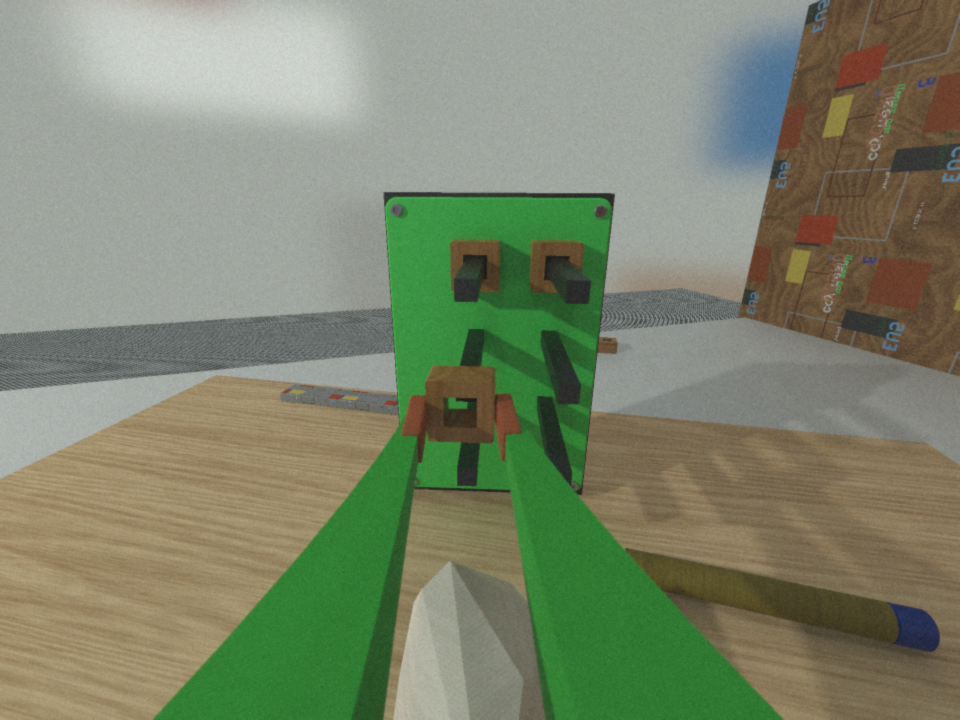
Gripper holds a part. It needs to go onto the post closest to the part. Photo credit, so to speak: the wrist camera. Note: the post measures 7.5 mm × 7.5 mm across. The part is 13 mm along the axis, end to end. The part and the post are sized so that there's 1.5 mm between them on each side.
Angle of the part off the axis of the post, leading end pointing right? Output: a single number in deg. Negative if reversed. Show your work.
Leading end at (463,394)
10 mm back along its center line: (461,408)
If it were straight, that would be at (461,408)
The difference has a component of 0.1 px left
At about 3.1 px/mm, that's 0.1 / 3.1 = 0.0 mm
Its back end leans asin(0.0 / 10) = 0° that way
Answer: 0

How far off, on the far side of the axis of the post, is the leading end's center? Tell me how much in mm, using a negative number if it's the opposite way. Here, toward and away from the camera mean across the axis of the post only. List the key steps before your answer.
Leading end at (463,394), post at (466,392)
Gap along the axis ≈ 2.3 mm
Pushed straight on, it lands at (464,392)
Its miss has a component of 0.4 px away from the camera
Scale that way ≈ 2.6 px/mm
Offset = 0.4 / 2.6 = 0.2 mm
Answer: 0.2

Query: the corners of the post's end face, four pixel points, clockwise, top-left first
(455,381), (477,382), (477,402), (455,401)

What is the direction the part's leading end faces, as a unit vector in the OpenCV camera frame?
[0.05, -0.35, 0.93]
